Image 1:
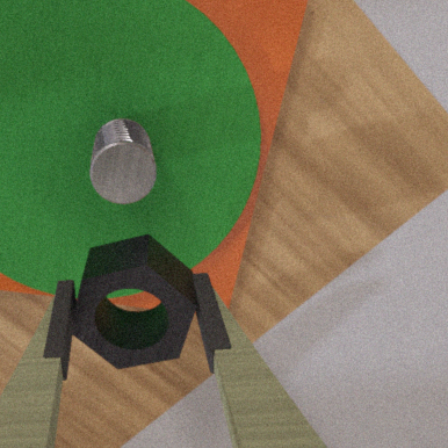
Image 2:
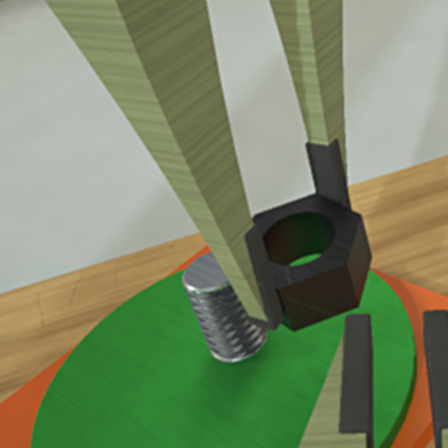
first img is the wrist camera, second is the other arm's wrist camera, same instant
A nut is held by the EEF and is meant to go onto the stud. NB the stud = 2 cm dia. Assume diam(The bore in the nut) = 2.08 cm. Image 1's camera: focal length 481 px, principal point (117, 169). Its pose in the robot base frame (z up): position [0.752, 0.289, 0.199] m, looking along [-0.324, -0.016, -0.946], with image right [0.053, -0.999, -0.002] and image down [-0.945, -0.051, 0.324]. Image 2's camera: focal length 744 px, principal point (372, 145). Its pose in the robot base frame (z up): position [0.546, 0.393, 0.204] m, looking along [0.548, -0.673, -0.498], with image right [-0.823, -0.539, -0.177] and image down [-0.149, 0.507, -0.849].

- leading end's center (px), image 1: (134, 283)
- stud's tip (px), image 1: (123, 174)
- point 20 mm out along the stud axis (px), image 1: (124, 200)
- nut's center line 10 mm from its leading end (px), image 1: (133, 304)
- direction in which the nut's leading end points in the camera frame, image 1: [0.09, -0.37, 0.92]
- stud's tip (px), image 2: (213, 268)
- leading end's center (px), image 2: (311, 280)
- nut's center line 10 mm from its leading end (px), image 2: (303, 255)
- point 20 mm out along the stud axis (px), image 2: (193, 216)
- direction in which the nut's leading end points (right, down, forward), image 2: [0.18, 0.79, 0.58]
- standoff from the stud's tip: 1.9 mm
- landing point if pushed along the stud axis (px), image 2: (313, 286)
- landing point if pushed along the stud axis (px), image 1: (134, 280)
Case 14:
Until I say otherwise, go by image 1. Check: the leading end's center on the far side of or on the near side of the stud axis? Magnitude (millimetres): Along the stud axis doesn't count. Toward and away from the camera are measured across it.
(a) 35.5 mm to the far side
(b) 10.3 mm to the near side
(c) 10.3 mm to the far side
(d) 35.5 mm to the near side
a
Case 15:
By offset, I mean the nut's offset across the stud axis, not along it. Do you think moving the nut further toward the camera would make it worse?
No
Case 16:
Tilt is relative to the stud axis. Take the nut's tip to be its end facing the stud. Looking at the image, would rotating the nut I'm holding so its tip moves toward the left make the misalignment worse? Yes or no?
No
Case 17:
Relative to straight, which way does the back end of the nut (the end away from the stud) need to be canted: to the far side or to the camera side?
Camera side
